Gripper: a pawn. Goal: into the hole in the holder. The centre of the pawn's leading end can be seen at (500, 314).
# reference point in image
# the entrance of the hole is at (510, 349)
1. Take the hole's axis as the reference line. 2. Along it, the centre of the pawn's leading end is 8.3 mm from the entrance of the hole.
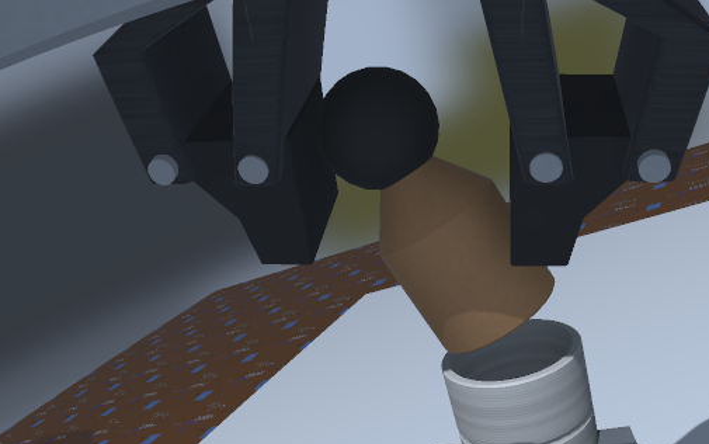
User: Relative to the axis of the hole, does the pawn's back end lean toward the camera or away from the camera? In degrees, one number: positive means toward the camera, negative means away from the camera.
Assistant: -3

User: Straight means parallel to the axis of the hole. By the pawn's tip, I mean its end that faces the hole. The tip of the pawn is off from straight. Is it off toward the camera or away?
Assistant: toward

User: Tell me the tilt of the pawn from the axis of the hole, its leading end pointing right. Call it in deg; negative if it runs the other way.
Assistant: 20

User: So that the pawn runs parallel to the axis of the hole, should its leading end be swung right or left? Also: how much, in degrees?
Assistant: 20° left

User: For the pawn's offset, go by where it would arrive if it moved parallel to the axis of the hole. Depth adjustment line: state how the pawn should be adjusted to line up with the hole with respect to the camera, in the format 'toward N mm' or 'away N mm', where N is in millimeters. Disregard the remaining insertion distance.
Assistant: away 2 mm

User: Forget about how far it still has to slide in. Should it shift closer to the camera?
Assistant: No
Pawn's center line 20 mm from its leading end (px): (437, 219)
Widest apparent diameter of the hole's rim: 126 px
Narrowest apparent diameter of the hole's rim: 54 px
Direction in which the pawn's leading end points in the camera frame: [0.52, 0.82, 0.23]
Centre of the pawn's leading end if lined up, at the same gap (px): (501, 308)
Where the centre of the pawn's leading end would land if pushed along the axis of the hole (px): (509, 355)
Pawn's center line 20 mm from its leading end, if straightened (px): (476, 205)
